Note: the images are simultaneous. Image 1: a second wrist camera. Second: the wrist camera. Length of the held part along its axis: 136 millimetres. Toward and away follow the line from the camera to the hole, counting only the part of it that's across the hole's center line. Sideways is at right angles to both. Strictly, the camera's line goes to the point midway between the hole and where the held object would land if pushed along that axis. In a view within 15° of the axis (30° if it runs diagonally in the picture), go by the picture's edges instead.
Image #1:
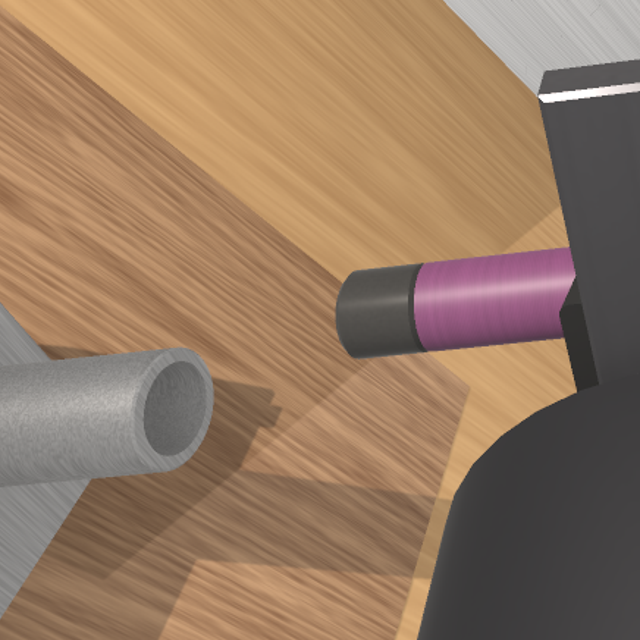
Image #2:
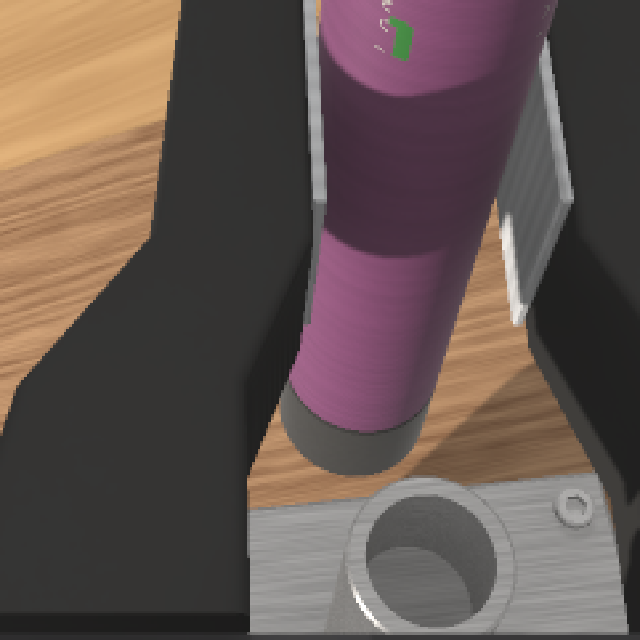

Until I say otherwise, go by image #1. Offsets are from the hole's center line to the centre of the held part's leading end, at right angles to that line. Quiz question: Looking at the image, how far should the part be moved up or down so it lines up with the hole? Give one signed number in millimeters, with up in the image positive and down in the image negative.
-12.5 mm
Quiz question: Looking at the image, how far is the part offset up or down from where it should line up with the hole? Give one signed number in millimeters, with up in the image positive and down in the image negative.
+12.5 mm
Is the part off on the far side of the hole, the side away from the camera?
No
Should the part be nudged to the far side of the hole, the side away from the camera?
Yes
